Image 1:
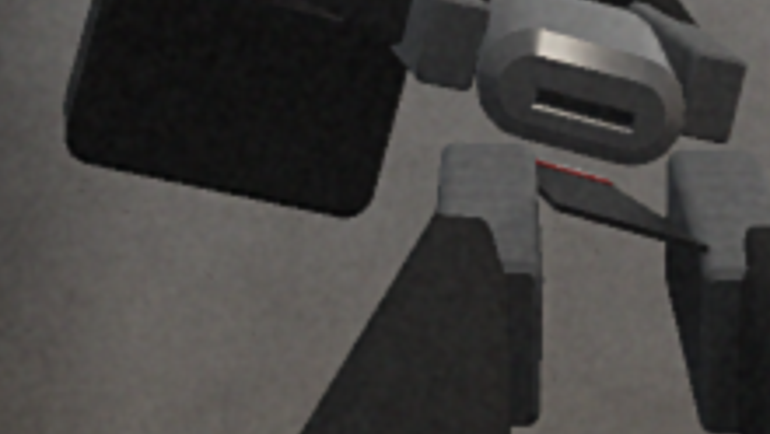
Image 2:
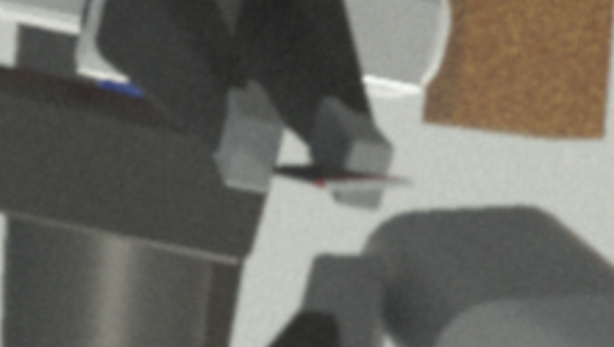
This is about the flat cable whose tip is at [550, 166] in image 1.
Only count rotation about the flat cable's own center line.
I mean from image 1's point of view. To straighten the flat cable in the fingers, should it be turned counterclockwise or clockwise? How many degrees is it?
counterclockwise, 14 degrees
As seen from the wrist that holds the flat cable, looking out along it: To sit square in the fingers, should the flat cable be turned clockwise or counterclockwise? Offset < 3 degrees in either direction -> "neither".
counterclockwise
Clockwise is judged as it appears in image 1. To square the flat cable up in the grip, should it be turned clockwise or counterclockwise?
counterclockwise
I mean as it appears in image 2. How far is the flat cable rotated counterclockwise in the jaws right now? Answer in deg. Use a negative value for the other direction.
+14
